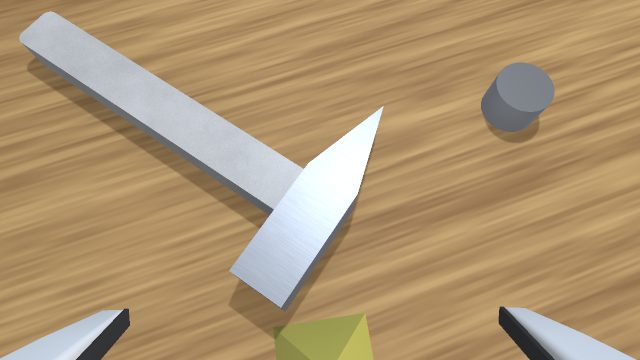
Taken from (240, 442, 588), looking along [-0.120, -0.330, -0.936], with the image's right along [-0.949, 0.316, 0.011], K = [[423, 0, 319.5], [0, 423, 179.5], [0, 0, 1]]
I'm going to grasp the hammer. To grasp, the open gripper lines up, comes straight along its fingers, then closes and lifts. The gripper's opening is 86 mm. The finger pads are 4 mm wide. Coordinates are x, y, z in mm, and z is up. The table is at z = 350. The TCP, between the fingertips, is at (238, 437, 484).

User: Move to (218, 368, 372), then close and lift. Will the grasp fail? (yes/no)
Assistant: yes

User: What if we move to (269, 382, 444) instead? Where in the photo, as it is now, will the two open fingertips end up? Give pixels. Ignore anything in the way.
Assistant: (62, 196) and (305, 196)

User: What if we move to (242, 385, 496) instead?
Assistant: (59, 108) and (409, 107)

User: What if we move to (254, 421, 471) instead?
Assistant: (80, 279) and (398, 277)
